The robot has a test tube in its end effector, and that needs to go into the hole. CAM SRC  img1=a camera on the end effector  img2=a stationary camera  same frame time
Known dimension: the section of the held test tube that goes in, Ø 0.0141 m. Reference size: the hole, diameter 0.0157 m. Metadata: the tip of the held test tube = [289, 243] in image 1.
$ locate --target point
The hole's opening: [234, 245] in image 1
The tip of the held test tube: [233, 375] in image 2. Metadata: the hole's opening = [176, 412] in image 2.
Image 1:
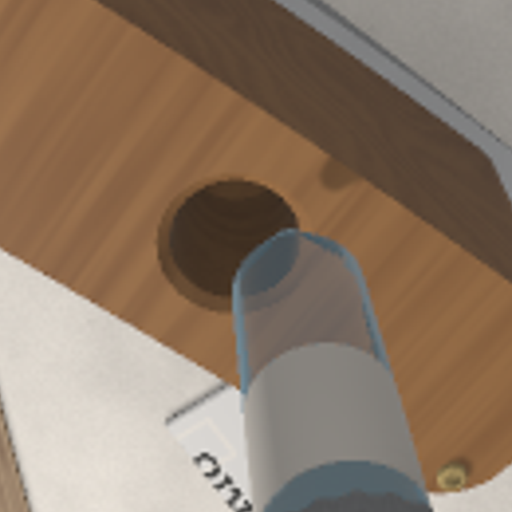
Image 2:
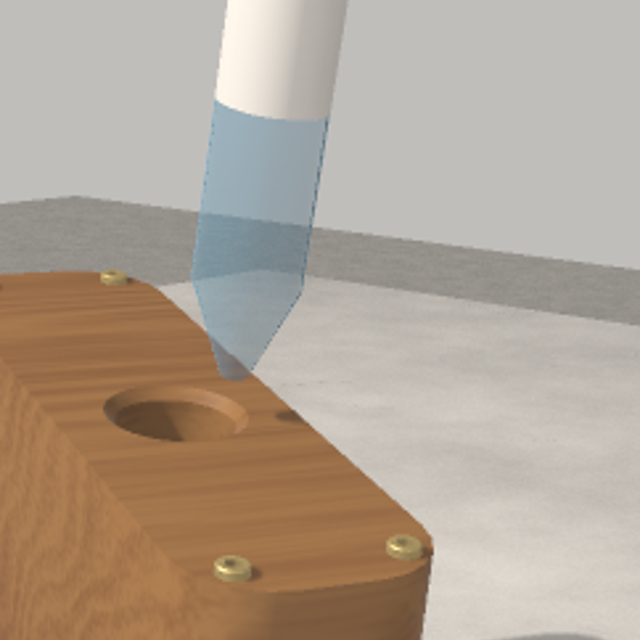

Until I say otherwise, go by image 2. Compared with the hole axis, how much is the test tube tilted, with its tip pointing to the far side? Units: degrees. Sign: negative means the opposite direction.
1
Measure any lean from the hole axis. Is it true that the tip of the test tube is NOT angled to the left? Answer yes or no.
no
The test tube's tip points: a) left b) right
a
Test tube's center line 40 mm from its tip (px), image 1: [327, 437]
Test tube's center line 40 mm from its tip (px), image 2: [277, 69]
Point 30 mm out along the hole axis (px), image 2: [195, 188]
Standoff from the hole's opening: 6 mm
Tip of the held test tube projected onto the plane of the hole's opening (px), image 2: [229, 418]
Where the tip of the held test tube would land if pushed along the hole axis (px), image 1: [287, 221]
